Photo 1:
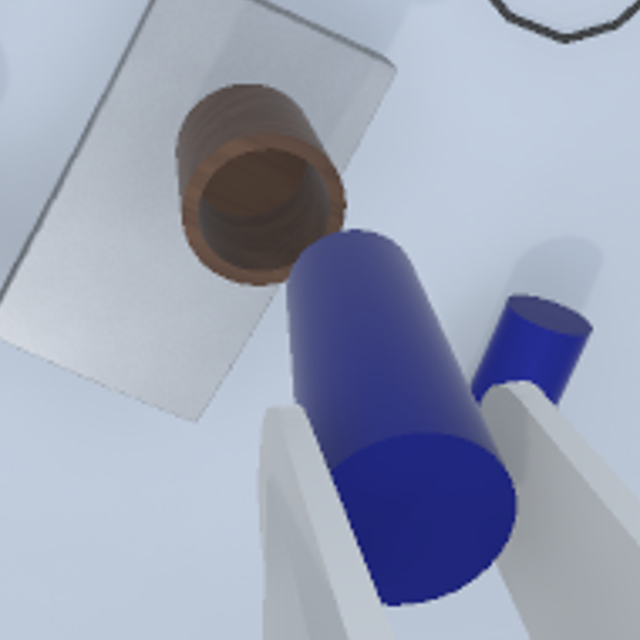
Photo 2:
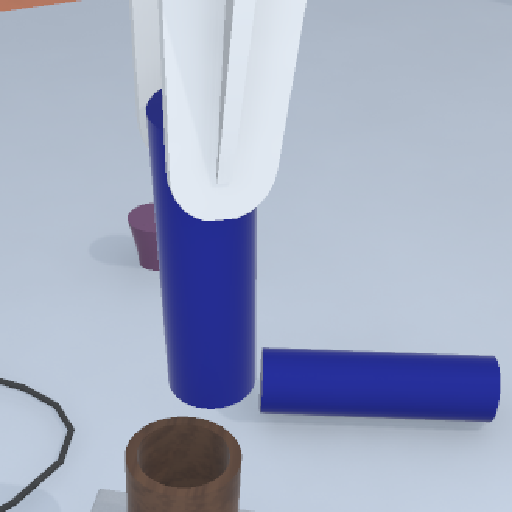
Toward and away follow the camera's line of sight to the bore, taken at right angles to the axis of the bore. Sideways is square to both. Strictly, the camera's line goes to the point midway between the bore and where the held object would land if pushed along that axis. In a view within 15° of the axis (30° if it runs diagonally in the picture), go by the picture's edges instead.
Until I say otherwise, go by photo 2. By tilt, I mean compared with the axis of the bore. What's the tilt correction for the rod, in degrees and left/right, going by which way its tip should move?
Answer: 3.0° left
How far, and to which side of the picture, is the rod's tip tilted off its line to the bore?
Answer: 3.0° to the right
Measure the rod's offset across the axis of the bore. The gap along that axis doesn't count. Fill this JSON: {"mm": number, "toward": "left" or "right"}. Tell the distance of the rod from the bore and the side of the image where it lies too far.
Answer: {"mm": 6.5, "toward": "right"}
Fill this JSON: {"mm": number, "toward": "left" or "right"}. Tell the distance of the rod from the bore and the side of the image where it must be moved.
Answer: {"mm": 6.5, "toward": "left"}
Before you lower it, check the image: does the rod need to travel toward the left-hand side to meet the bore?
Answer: Yes
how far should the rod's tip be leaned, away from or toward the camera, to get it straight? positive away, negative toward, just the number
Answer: -6.6°
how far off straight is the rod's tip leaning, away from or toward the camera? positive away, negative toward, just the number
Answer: +6.6°
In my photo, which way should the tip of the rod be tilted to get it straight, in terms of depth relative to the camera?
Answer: Toward the camera
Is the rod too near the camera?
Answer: No
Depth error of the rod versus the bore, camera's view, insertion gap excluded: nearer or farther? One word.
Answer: farther
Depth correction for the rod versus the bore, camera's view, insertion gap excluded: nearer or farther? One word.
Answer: nearer
